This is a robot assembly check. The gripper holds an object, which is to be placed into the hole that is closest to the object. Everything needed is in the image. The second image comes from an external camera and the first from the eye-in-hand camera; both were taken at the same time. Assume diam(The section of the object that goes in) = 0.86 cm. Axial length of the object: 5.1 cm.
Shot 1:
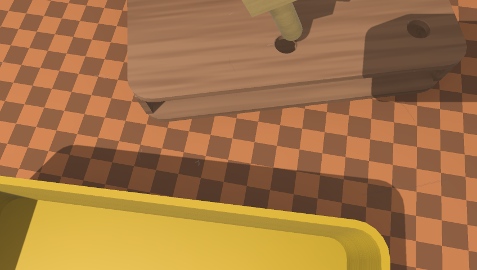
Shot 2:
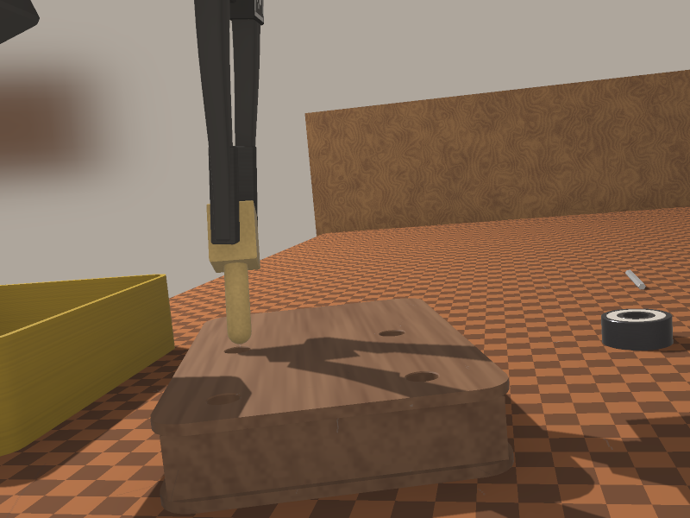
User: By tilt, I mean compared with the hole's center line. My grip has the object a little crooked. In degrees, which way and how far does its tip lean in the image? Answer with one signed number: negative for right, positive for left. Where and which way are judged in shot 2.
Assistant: 3°

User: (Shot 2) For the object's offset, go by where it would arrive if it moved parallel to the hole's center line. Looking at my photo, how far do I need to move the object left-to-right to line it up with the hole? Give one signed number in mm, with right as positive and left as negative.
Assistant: -1.1 mm

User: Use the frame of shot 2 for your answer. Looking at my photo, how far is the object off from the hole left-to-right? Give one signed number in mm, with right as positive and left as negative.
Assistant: +1.1 mm

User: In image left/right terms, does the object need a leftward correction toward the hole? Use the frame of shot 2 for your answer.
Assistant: Yes

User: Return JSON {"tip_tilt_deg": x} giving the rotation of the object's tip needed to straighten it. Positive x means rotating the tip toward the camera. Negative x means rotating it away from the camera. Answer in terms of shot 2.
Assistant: {"tip_tilt_deg": -22}

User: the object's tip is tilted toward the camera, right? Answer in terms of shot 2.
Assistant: yes

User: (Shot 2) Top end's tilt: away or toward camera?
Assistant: away

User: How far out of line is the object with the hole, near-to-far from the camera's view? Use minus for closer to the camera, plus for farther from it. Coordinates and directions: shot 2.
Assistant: -3.4 mm
